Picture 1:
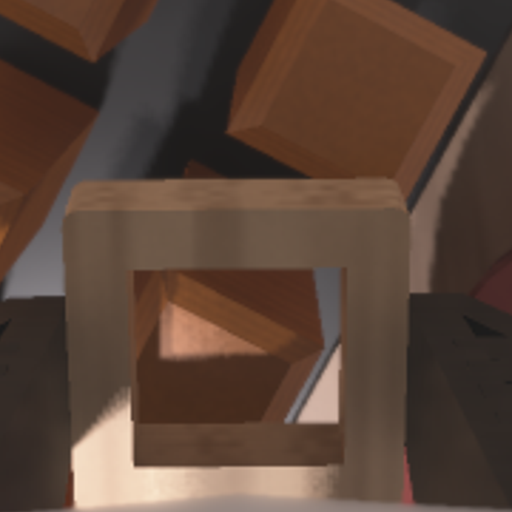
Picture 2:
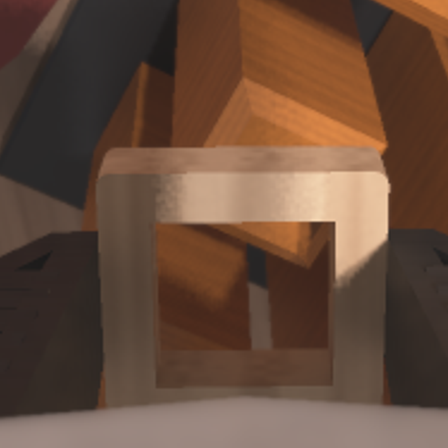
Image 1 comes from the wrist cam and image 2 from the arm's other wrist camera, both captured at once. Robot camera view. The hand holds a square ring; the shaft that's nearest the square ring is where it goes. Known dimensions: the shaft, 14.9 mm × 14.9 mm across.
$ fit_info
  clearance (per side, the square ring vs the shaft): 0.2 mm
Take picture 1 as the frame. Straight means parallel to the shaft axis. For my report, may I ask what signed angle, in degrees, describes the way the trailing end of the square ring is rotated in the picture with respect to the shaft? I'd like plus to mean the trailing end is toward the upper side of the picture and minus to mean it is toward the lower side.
-9°
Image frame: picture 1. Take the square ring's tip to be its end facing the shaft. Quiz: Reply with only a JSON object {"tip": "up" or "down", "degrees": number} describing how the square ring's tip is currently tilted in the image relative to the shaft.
{"tip": "up", "degrees": 9}
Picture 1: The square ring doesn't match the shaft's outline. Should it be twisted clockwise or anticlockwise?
clockwise
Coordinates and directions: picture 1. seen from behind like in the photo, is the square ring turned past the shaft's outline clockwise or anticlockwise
anticlockwise
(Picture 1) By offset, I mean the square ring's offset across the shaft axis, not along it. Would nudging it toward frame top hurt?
Yes
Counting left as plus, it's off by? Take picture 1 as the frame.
-3.3 mm
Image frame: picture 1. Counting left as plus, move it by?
3.3 mm
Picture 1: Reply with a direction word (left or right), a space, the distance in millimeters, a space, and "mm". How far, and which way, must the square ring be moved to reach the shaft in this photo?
left 3.3 mm
